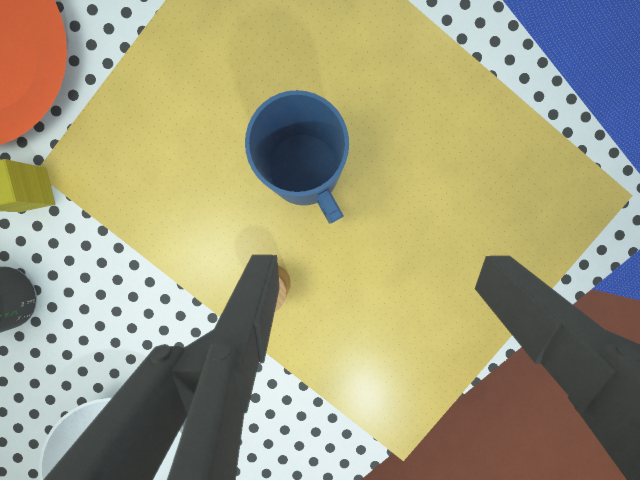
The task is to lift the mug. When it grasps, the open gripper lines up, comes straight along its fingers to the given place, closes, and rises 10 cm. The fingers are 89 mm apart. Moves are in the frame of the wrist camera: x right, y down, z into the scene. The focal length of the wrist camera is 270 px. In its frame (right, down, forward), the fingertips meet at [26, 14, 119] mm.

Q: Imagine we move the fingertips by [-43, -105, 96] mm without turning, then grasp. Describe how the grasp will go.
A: It's held firmly, and lifts cleanly.

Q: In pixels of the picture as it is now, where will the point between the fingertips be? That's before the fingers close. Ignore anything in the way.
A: [298, 126]

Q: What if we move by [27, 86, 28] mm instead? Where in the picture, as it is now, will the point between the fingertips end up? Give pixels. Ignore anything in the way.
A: [417, 423]

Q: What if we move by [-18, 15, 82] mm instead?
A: [330, 279]
